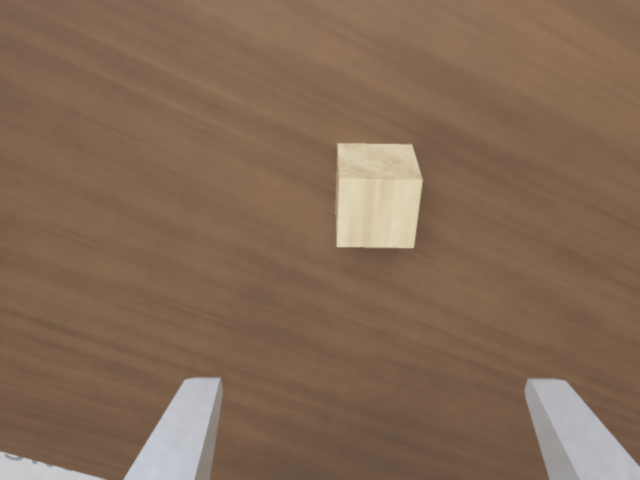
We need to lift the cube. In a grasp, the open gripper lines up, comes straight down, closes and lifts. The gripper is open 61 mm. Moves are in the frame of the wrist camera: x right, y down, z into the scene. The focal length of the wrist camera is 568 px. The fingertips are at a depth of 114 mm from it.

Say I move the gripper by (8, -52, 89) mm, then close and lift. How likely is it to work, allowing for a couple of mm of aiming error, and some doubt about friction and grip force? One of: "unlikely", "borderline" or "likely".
likely

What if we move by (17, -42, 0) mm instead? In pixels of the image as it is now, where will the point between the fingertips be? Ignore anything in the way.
(457, 174)
